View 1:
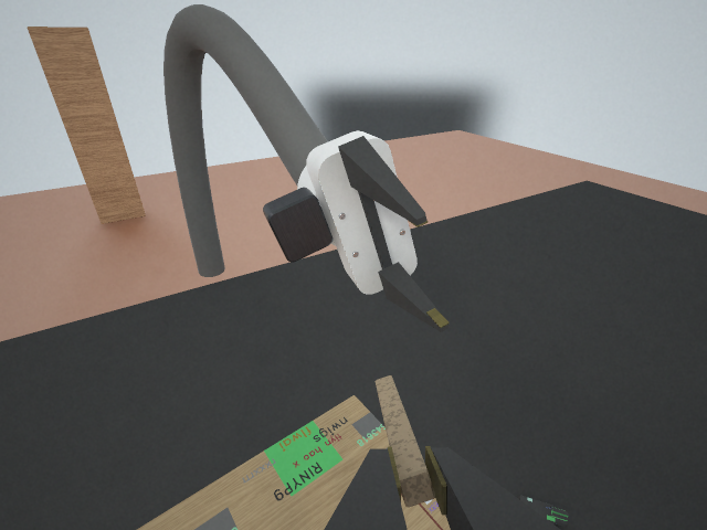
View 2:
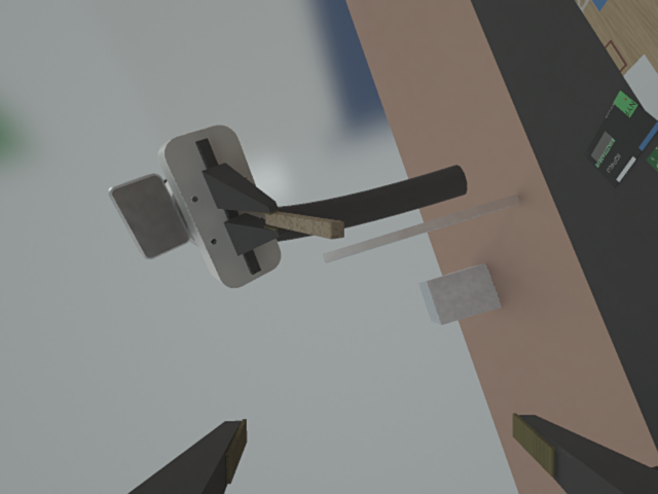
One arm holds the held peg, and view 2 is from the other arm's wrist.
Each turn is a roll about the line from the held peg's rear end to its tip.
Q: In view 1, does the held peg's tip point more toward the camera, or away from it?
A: away
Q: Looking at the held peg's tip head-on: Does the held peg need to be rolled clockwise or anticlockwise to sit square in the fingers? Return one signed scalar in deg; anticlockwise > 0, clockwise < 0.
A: 17.5
